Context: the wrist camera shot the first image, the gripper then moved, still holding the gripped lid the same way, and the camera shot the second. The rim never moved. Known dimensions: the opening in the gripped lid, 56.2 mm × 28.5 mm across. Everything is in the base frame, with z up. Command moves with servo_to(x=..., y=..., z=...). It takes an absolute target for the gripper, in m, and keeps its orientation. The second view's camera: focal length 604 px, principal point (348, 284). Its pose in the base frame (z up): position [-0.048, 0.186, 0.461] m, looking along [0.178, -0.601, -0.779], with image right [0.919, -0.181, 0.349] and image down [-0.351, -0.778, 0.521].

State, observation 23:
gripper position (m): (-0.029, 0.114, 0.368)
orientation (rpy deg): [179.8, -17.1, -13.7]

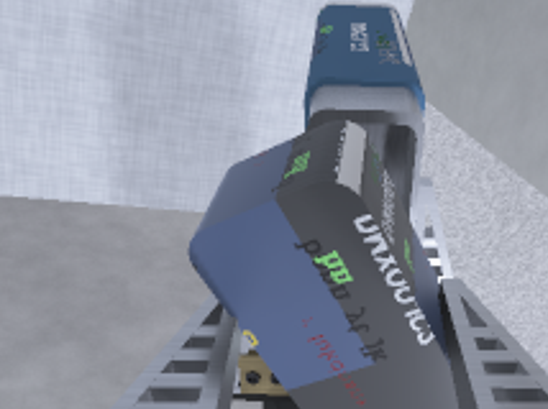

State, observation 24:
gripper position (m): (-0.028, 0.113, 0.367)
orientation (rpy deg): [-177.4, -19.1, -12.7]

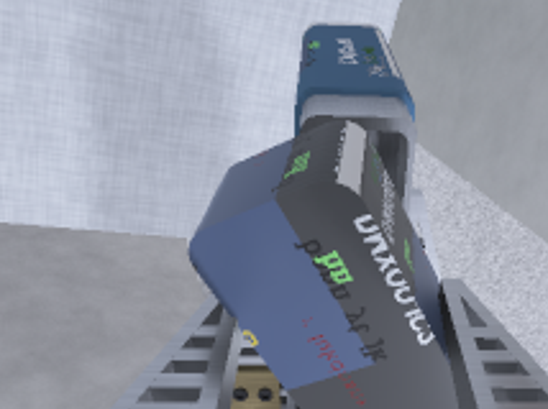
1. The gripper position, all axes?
(-0.028, 0.113, 0.367)
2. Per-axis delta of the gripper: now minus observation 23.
(0.001, -0.001, -0.001)
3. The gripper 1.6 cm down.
servo_to(x=-0.028, y=0.113, z=0.351)
